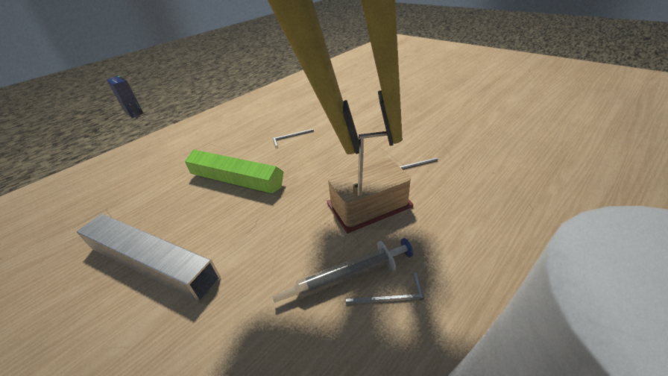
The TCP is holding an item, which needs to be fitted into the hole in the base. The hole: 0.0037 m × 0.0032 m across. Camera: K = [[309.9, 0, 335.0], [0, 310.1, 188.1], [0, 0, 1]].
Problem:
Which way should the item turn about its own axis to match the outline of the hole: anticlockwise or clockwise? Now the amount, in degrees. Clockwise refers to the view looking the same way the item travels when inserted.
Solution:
Can't tell exactly from this view: somewhere between 43° clockwise and 37° anticlockwise. I'd look again from closer, or from another side.
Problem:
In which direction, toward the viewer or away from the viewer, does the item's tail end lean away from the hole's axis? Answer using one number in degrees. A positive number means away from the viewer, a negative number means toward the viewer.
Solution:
2
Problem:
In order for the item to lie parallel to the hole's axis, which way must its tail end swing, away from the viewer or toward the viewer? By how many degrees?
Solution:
toward, 2°
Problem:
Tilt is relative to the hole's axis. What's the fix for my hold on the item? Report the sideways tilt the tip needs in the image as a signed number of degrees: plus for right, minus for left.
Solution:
3°
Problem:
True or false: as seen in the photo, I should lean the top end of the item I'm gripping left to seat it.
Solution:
True
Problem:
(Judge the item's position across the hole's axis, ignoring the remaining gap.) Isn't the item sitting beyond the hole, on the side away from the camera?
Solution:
No
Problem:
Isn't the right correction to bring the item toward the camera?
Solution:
No
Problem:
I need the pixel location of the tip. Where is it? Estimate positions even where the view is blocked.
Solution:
[359, 194]
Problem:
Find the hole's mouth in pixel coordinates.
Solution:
[357, 185]
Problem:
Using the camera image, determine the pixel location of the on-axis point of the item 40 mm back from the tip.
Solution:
[361, 142]
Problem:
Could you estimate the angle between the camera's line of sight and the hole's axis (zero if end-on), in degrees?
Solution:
50°
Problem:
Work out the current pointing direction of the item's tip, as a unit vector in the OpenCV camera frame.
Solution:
[0.02, 0.78, 0.62]
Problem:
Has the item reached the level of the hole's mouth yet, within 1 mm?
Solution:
yes
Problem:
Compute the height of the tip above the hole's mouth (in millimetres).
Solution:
0.2 mm
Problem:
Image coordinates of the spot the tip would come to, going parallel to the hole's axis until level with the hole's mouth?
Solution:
[359, 195]
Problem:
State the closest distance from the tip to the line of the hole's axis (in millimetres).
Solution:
9.7 mm
